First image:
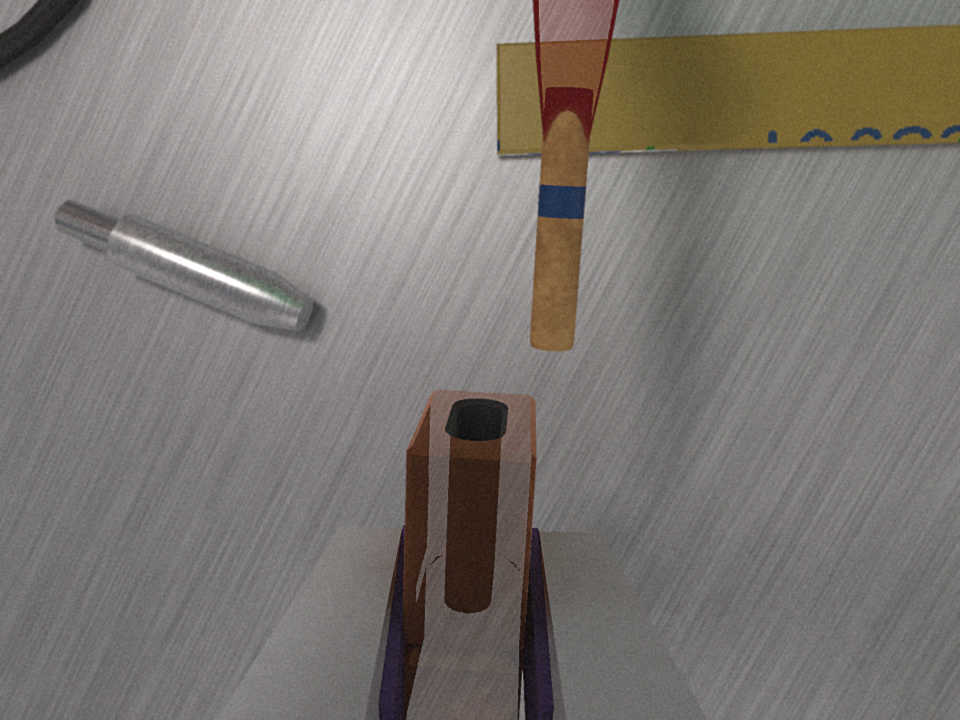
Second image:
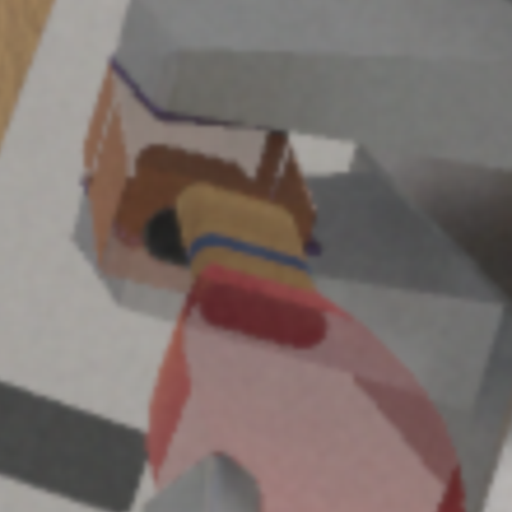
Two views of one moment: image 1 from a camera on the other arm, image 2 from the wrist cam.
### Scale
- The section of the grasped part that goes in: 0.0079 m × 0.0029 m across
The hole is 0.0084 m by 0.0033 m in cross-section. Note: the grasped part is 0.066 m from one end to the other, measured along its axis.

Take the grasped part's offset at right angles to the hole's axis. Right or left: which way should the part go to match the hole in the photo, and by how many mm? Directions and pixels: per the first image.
Left, 4.8 mm
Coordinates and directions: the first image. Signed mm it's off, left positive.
-4.8 mm
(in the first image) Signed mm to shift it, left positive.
4.8 mm
